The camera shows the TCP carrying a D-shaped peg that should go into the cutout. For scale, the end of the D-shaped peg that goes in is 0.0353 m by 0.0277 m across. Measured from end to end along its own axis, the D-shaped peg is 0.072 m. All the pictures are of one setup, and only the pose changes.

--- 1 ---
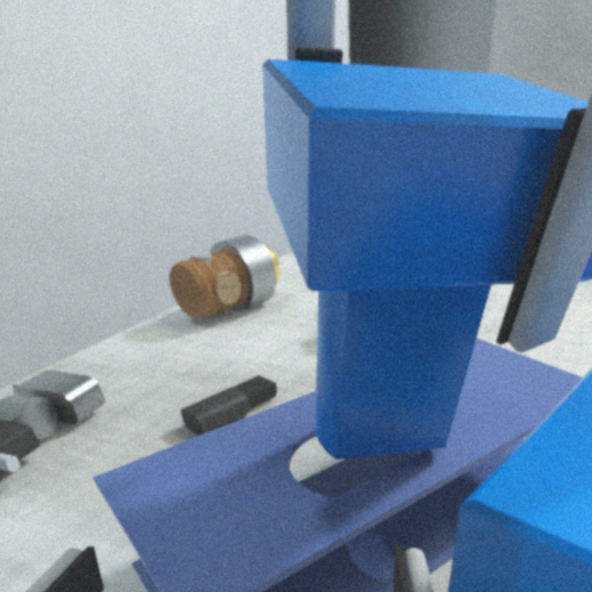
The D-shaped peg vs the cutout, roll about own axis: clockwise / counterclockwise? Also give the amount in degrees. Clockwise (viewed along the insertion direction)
Clockwise, 25°

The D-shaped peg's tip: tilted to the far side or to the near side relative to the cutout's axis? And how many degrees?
Far side, 7°

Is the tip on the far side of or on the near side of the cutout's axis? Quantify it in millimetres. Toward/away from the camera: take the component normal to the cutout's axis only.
Far side, 4.1 mm

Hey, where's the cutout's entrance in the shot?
[355, 456]

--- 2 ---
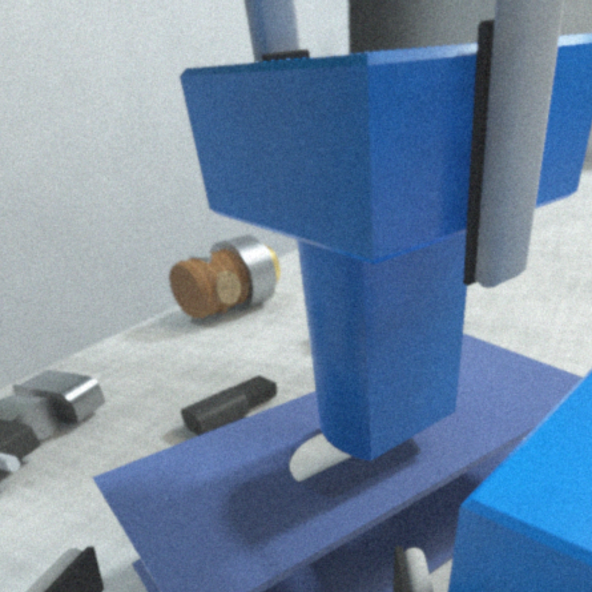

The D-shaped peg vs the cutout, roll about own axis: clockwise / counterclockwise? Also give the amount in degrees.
Counterclockwise, 1°

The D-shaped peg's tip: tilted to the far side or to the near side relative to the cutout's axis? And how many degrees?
Far side, 3°

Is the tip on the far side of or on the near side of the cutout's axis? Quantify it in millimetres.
Far side, 2.8 mm

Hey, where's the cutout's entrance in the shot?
[355, 456]

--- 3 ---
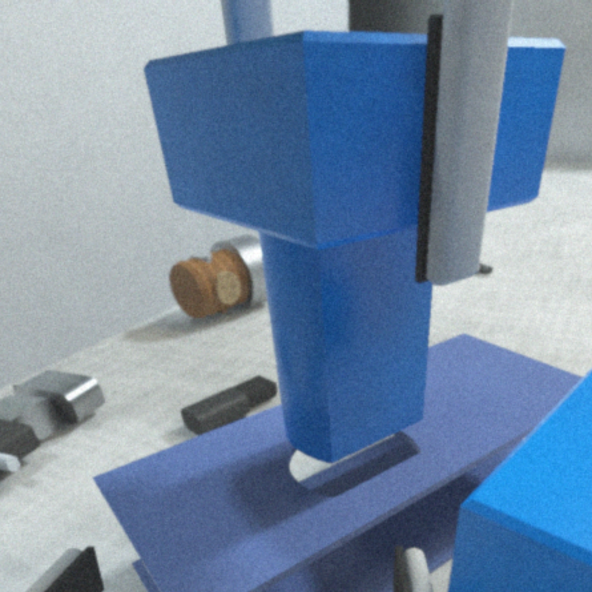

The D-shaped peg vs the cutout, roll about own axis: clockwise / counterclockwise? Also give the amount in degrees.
0°

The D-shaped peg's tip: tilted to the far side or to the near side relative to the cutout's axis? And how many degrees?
0°

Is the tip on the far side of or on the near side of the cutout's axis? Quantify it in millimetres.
0.0 mm

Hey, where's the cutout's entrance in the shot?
[355, 456]
